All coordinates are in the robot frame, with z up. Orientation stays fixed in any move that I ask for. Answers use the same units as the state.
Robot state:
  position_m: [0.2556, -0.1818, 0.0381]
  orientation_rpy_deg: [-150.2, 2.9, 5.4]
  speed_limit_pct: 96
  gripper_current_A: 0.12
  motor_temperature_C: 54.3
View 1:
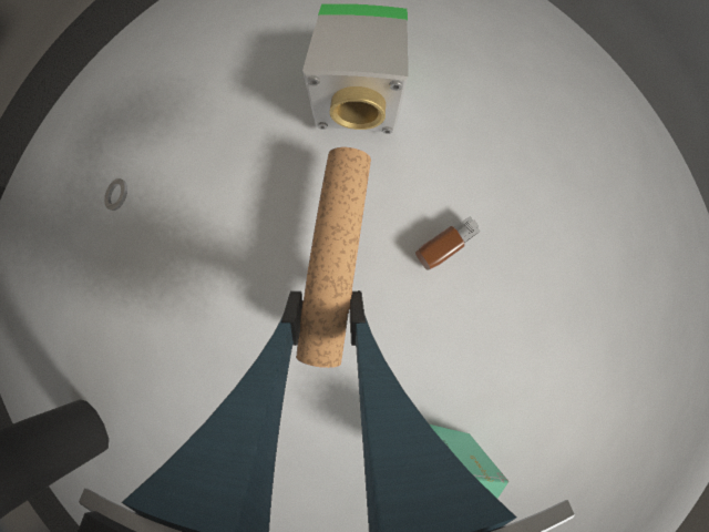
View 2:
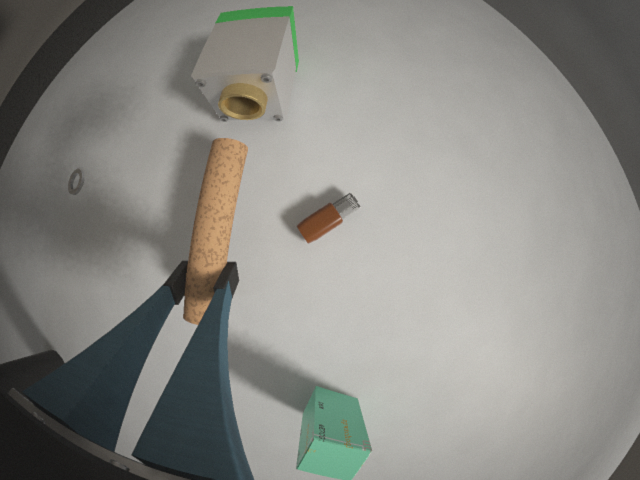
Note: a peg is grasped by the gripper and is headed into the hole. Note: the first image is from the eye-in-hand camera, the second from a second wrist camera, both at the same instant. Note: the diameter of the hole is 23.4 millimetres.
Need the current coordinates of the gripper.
[0.2556, -0.1818, 0.0381]
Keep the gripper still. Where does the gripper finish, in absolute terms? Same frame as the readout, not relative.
[0.2556, -0.1818, 0.0381]
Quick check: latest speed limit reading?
96%
